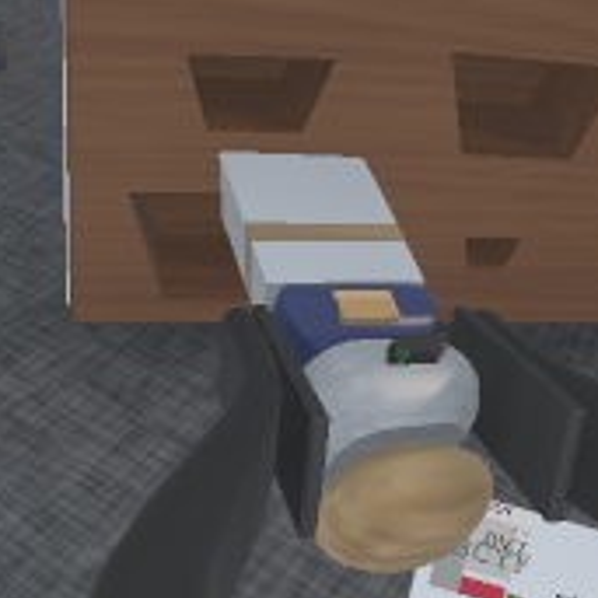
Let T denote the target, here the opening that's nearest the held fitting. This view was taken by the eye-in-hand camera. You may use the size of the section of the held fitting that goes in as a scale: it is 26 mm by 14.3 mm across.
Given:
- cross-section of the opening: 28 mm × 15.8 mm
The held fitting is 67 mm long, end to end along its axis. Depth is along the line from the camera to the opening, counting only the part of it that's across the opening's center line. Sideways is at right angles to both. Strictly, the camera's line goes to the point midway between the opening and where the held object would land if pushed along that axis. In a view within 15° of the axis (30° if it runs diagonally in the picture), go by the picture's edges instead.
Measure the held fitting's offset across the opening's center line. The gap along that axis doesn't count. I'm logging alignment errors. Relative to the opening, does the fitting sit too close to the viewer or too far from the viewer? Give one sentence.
It sits too far from the viewer.
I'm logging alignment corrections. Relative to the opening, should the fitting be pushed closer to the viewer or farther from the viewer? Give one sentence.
It should be pushed closer to the viewer.
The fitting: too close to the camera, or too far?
Too far
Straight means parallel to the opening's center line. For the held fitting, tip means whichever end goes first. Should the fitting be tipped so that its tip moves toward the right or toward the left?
Its tip should move toward the right.
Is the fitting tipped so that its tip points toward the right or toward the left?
Its tip points toward the left.
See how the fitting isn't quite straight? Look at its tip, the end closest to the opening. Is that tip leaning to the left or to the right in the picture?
Left
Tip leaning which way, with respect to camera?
Toward the camera.
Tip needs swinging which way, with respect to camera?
Away from the camera.
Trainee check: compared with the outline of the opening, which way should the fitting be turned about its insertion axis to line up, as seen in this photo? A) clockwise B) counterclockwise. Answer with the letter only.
B
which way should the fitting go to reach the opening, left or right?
right
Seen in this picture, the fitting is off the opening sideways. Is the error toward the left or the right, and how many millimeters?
Toward the left, 1.6 mm
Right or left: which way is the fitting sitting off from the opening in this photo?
left
